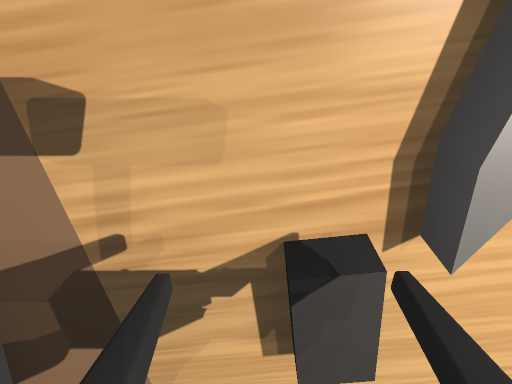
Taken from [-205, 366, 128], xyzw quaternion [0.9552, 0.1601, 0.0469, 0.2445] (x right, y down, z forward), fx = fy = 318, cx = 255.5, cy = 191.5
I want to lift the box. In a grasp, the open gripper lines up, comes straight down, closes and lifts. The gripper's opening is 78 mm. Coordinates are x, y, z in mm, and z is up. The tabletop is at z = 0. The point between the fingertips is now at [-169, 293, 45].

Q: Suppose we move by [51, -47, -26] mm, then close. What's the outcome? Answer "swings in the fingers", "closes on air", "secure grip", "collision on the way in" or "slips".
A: secure grip
